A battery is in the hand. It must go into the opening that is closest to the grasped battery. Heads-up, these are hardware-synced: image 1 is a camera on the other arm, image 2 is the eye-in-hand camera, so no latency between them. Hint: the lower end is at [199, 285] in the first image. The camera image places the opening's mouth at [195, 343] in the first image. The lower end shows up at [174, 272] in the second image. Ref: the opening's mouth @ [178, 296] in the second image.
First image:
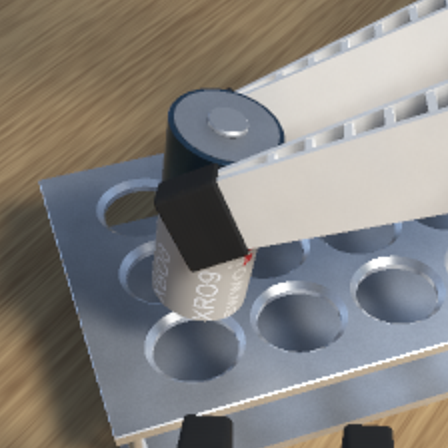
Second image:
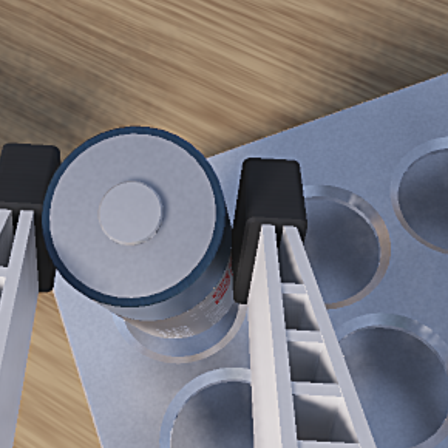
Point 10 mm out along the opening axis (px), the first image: [191, 320]
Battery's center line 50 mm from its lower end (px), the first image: [227, 125]
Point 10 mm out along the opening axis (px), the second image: [174, 279]
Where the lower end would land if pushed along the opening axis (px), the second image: [183, 311]
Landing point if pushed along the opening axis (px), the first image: [207, 341]

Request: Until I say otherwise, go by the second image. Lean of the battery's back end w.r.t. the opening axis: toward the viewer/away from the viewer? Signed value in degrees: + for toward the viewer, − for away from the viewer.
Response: 13

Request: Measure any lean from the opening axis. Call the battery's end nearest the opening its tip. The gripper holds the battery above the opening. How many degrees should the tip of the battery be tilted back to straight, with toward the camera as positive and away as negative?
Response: +13°

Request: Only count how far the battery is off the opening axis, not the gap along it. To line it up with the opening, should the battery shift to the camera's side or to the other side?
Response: the other side

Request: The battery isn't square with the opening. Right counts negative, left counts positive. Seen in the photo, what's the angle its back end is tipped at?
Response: 5°

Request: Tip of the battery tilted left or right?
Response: Right
